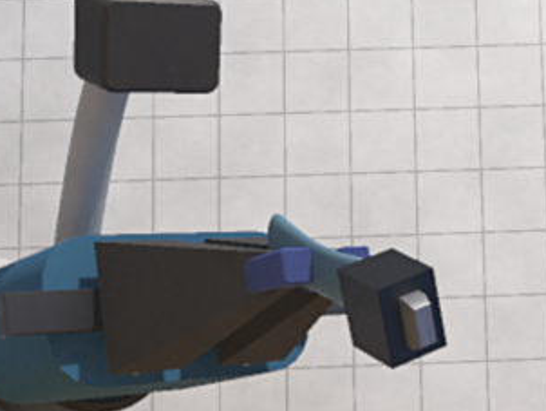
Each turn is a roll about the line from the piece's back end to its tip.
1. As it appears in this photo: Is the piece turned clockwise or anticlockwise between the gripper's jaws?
Anticlockwise
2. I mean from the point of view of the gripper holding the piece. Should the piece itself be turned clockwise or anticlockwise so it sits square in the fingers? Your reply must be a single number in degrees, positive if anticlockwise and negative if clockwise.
18
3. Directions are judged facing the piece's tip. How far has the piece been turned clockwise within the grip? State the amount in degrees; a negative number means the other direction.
-18
